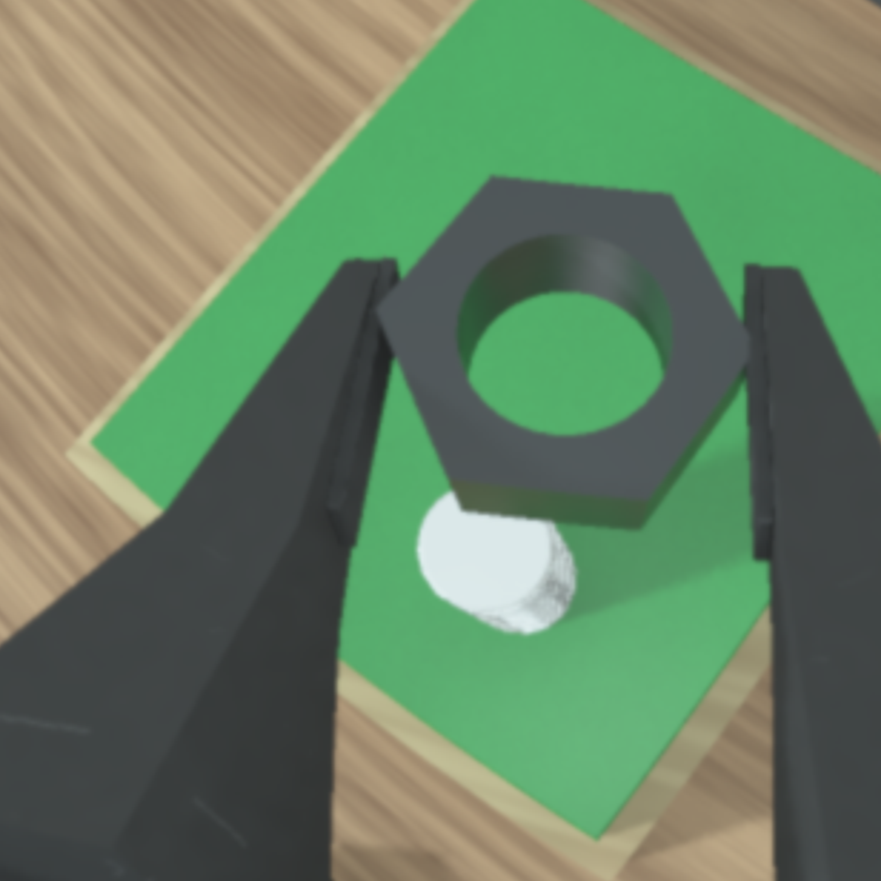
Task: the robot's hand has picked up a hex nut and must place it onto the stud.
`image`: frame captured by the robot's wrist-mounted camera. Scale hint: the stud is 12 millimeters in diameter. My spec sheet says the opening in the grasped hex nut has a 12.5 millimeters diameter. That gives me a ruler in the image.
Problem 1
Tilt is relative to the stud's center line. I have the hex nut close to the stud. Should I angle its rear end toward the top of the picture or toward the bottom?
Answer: Bottom

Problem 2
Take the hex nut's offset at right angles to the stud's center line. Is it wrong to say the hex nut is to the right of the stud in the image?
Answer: No

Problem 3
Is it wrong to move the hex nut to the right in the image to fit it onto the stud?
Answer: Yes

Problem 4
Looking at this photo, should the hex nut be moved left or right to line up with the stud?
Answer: It should be moved left.

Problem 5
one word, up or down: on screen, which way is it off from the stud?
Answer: up

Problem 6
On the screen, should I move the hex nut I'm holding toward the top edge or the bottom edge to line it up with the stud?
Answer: bottom

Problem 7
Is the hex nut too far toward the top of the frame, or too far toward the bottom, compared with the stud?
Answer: Too far toward the top

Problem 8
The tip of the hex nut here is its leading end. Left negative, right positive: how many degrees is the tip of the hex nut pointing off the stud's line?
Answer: -3°
